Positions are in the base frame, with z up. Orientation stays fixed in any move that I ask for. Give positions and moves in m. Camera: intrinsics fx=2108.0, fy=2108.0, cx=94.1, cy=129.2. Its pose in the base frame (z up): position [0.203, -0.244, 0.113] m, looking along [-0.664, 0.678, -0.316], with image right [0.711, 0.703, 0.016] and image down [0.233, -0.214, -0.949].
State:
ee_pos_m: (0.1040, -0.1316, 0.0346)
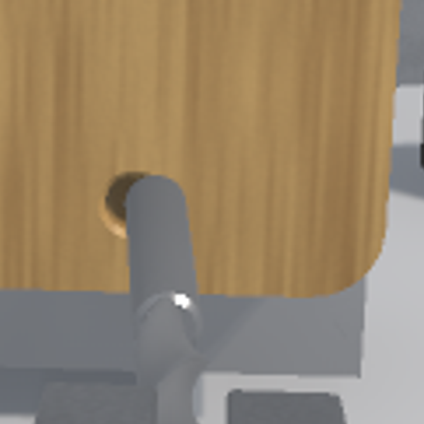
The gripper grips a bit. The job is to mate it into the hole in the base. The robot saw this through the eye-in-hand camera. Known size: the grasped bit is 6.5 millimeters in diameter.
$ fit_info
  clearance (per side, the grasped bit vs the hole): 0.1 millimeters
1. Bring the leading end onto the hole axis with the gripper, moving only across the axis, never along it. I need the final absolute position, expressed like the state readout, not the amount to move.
(0.1024, -0.1331, 0.0310)
